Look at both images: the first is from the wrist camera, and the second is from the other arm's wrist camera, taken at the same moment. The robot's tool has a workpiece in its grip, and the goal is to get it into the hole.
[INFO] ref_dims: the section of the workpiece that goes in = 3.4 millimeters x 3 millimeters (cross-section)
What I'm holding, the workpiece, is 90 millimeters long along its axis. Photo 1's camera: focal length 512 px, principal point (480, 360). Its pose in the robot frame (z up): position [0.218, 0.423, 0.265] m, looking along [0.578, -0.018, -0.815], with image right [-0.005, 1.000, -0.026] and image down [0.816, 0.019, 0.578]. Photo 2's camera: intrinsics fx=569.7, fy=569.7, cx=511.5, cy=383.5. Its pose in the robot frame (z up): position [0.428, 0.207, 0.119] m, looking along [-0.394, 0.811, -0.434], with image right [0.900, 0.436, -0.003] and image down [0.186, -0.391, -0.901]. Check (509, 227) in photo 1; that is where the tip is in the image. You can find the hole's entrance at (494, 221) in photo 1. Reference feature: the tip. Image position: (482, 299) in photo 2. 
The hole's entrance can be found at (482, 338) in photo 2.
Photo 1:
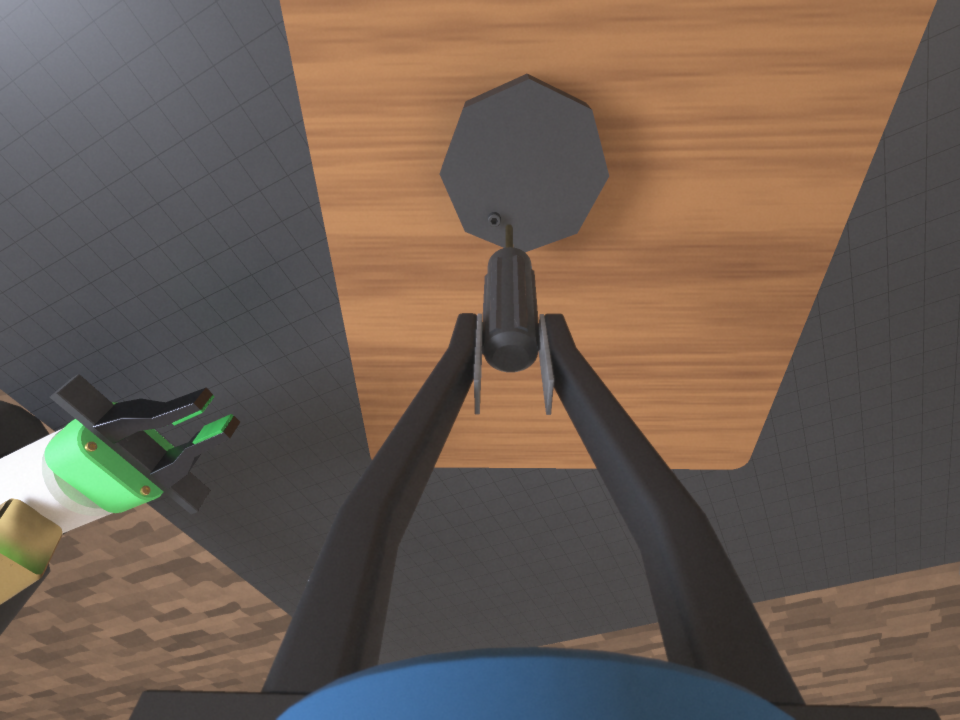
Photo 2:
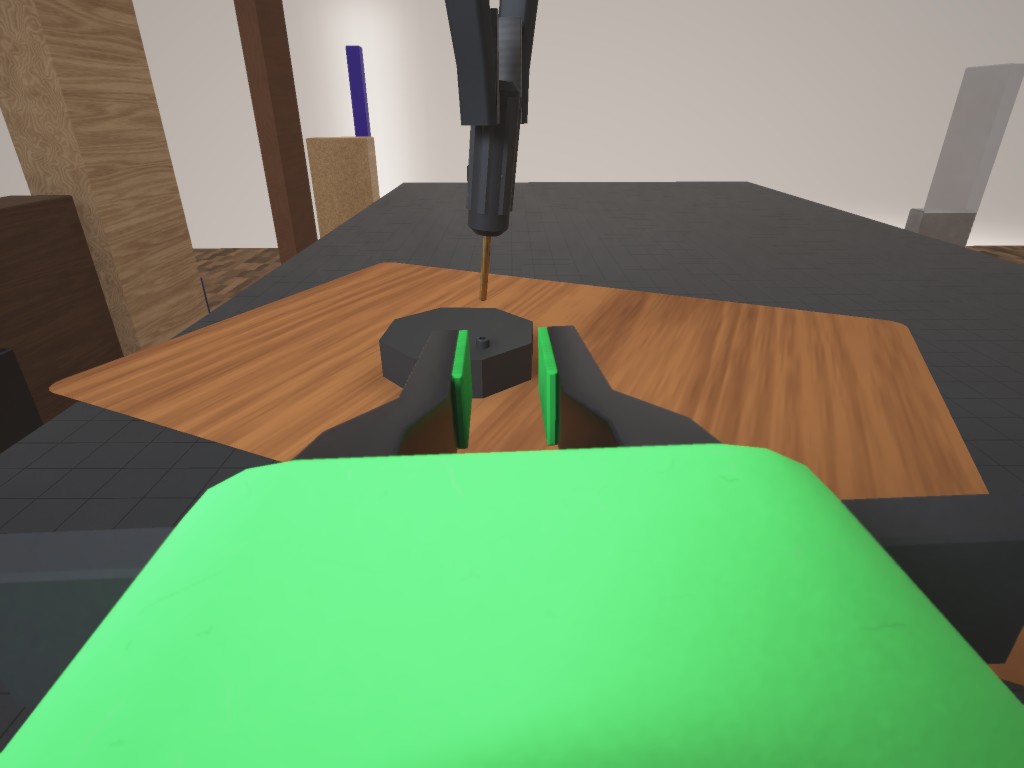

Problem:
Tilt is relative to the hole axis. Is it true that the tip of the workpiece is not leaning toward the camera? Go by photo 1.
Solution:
No

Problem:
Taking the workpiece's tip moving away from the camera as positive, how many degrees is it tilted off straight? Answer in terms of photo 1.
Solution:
-6°
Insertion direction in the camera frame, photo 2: [0.00, 0.90, 0.43]
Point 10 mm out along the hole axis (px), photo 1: (494, 228)

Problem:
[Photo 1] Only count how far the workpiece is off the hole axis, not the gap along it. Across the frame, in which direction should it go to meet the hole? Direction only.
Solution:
left

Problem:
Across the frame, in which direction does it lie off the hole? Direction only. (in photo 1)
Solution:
right
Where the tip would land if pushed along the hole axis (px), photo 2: (483, 332)
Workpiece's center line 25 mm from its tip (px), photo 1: (509, 255)
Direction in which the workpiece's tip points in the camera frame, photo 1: [0.04, -0.67, 0.75]
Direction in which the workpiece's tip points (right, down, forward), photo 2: [-0.09, 0.87, 0.48]
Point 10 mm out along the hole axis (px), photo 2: (482, 317)

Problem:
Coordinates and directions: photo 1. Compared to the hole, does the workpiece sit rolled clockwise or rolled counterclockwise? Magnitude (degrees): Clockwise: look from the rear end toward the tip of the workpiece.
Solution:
Unclear from this view: probably between 24° clockwise and 11° counterclockwise. I'd look again from closer, or from another side.
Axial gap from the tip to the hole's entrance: 16 mm
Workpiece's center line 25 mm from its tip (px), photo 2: (486, 246)

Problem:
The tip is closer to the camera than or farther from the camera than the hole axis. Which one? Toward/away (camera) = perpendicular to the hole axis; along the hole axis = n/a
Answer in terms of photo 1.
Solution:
Closer

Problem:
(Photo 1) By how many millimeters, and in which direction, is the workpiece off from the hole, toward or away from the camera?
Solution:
3 mm toward the camera
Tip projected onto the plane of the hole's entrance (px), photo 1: (508, 214)
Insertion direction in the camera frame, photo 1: [0.03, -0.58, 0.82]
